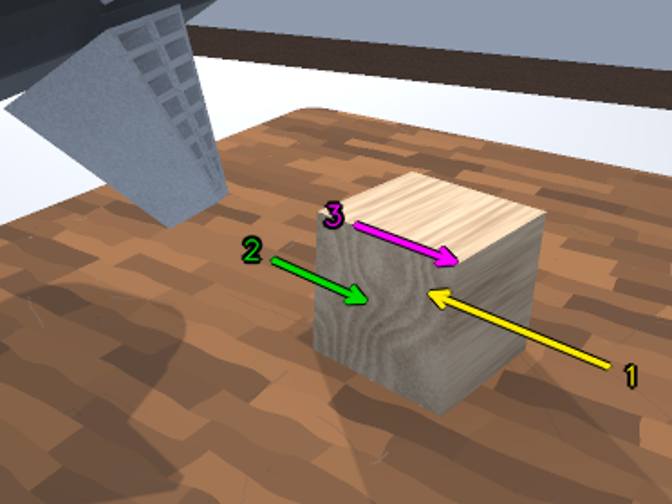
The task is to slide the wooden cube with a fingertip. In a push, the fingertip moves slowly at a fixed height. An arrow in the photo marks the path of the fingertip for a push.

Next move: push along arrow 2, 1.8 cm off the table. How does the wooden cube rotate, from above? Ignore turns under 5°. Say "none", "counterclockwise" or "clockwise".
counterclockwise
